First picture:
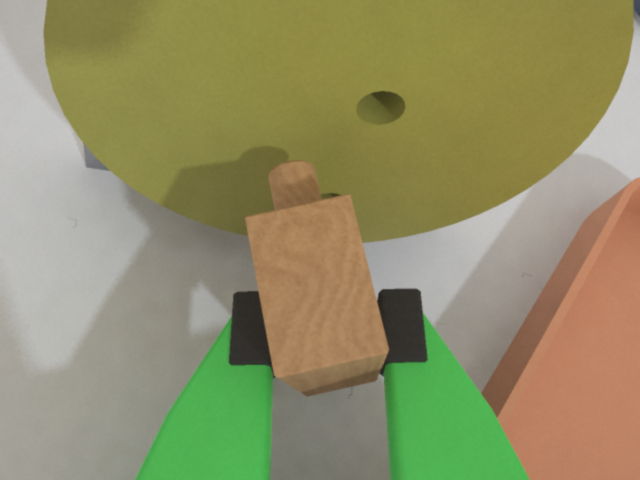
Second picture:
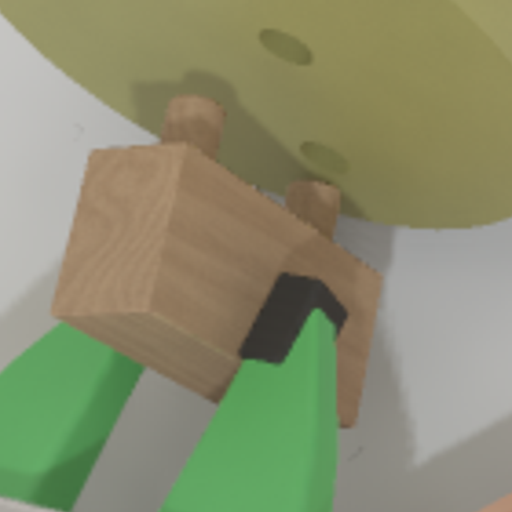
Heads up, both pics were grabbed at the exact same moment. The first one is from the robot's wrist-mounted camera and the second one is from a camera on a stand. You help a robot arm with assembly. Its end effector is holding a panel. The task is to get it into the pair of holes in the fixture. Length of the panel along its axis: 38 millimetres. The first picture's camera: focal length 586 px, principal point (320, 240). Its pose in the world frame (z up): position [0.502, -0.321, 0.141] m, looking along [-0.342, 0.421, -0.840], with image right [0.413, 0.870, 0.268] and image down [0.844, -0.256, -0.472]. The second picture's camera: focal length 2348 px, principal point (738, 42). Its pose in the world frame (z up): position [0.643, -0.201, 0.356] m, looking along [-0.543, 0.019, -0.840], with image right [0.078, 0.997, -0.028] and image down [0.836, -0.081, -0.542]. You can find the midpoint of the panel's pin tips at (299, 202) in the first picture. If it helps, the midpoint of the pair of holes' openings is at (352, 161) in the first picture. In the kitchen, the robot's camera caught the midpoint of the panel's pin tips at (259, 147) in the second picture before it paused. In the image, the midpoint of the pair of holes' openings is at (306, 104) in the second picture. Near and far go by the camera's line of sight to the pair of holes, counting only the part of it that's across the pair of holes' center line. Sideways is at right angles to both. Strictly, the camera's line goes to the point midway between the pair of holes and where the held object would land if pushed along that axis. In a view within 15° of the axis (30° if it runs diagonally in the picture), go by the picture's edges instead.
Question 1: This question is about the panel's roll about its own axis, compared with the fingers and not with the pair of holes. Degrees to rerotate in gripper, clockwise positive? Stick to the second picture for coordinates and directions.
+3°
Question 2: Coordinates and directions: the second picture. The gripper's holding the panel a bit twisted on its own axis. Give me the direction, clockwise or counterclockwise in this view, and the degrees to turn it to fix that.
Clockwise, 3°
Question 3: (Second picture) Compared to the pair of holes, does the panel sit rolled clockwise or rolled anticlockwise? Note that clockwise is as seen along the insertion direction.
Anticlockwise
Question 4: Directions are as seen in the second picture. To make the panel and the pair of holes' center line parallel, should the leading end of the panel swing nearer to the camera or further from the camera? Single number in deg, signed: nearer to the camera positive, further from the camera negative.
-1
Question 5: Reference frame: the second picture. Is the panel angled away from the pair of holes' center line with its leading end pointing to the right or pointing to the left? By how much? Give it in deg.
Left, 15°
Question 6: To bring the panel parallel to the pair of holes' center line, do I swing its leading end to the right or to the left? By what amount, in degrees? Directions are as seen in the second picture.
Right, 15°
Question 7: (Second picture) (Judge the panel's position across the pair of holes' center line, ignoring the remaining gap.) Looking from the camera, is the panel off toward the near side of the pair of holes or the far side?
Far side
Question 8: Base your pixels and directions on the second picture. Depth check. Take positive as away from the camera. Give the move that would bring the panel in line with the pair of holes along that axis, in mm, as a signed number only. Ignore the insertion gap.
-13
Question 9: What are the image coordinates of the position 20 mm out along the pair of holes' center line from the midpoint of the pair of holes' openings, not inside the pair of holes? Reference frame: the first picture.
(356, 248)
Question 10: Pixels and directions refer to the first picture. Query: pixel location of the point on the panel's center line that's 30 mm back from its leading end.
(329, 340)
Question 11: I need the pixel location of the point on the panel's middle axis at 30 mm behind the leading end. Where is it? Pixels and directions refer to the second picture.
(220, 327)
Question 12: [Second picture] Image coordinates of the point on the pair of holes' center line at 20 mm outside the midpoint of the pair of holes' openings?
(247, 212)
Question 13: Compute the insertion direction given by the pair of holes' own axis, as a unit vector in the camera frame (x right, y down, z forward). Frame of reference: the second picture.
[0.35, -0.79, 0.50]
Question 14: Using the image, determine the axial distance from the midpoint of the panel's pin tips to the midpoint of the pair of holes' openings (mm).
4 mm
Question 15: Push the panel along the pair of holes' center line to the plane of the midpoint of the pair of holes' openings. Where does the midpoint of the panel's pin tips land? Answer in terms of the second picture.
(271, 125)
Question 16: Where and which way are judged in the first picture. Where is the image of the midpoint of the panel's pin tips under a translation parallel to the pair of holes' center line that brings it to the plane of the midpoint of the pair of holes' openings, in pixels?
(299, 185)
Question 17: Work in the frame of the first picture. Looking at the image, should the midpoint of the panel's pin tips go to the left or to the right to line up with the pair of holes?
Right
